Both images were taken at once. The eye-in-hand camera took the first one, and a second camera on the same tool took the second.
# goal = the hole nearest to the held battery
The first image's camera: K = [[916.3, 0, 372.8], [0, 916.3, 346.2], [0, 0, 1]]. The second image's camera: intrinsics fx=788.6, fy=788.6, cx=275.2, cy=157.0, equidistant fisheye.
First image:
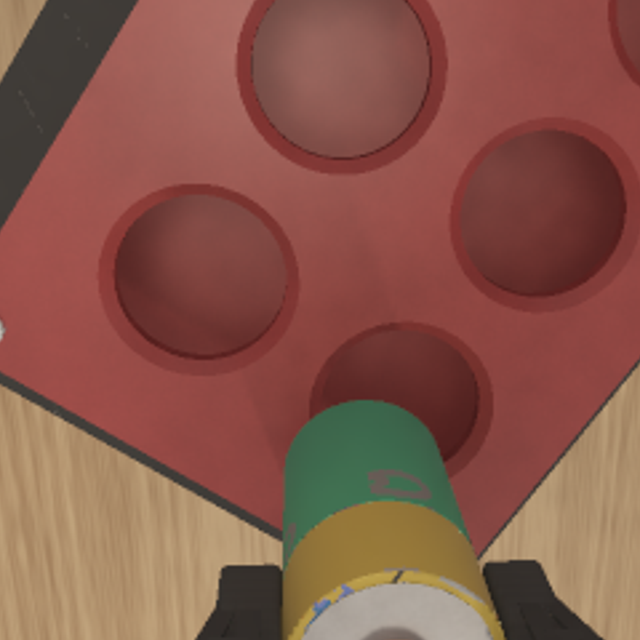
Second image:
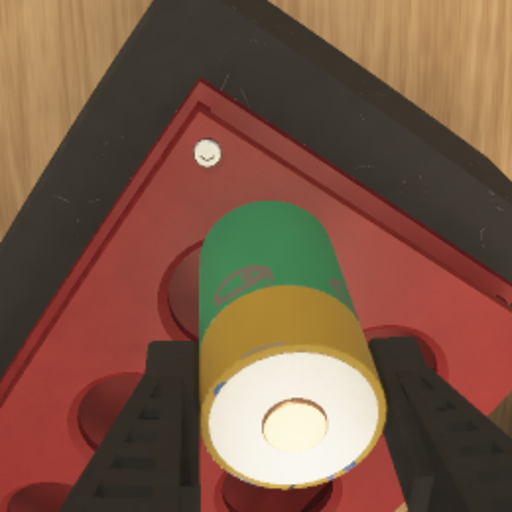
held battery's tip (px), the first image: [363, 472]
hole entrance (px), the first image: [401, 410]
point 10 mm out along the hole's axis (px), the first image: [409, 435]
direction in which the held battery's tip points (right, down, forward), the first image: [-0.08, -0.32, 0.94]
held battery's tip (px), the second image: [266, 261]
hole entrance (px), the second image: [233, 302]
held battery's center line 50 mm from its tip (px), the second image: [294, 422]
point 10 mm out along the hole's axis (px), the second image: [235, 328]
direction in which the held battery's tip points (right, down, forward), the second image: [-0.08, -0.32, 0.94]
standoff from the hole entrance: 2.0 mm
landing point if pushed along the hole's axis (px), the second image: [266, 257]
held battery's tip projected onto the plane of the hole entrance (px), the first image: [362, 466]

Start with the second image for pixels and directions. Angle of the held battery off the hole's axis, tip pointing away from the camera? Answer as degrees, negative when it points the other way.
0.0

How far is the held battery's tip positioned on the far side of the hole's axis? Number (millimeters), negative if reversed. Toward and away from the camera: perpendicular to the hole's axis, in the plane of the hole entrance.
-9.3

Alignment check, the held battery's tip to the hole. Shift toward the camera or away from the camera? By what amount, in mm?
away, 9.3 mm

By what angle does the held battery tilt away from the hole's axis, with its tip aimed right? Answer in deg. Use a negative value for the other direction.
0.0
